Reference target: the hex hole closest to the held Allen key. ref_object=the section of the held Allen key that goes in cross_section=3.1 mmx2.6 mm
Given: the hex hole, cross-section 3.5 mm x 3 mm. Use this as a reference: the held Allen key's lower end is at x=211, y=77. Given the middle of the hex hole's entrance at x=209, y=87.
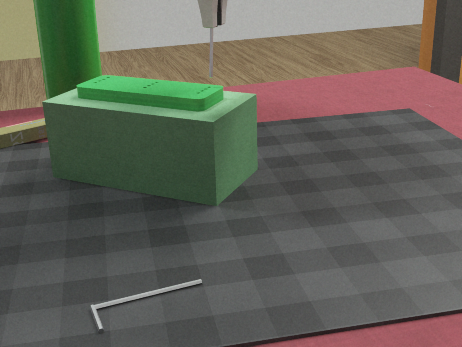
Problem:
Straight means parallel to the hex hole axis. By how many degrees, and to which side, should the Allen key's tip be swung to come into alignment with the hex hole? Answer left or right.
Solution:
3 degrees, right
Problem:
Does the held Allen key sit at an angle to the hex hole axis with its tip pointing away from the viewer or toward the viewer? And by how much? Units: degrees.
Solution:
toward, 6°
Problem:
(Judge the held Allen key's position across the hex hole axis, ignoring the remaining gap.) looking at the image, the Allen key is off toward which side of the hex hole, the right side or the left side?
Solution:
the right side
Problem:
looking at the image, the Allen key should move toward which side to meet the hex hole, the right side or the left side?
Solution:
the left side
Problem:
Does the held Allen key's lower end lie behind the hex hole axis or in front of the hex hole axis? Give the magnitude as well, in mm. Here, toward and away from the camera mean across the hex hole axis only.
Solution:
Can't tell exactly from this view: somewhere between 6.0 mm in front and 7.0 mm behind. I'd look again from closer, or from another side.
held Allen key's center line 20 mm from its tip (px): x=211, y=51
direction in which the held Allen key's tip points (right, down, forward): [-0.02, 0.96, 0.28]
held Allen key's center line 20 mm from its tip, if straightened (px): x=209, y=52
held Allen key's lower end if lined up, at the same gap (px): x=208, y=77
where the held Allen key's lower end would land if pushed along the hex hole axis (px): x=211, y=87
